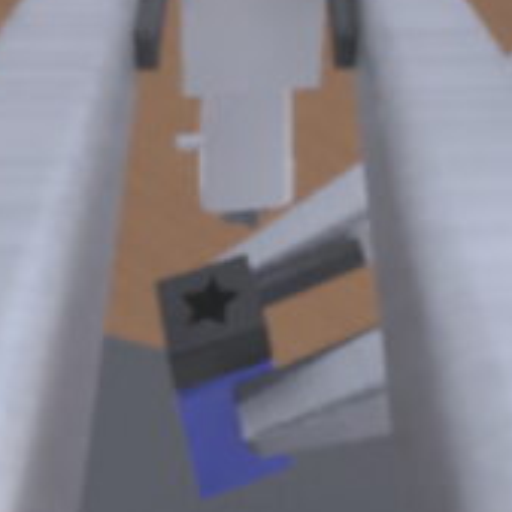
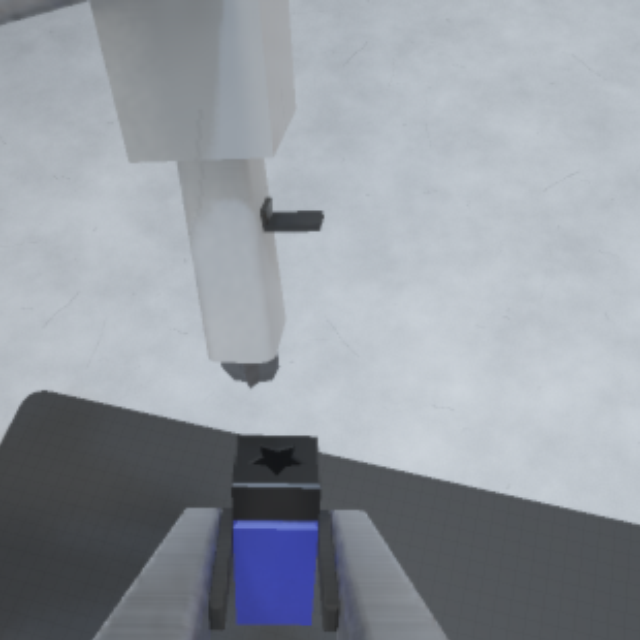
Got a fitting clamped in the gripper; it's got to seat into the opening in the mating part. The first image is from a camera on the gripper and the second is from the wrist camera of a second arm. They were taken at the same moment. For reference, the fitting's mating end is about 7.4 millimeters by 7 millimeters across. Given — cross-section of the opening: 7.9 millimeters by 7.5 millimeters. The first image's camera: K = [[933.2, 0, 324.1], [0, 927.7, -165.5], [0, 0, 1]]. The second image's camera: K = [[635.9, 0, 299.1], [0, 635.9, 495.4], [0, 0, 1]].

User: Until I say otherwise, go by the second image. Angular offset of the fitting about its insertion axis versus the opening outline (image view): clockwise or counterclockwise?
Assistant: clockwise
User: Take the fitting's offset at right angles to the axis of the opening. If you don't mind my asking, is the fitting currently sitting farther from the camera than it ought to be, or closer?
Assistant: closer
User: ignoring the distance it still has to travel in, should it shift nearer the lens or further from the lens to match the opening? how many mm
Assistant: further from the lens, 7 mm
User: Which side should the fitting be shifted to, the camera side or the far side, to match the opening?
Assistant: The far side, 7 mm.
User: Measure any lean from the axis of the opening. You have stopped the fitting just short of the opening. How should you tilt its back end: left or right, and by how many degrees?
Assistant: Right, 7°
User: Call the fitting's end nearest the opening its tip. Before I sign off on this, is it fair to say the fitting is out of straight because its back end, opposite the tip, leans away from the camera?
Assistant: No
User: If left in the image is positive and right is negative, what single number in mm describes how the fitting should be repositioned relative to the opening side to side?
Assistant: -3 mm
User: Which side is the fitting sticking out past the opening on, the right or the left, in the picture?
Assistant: left
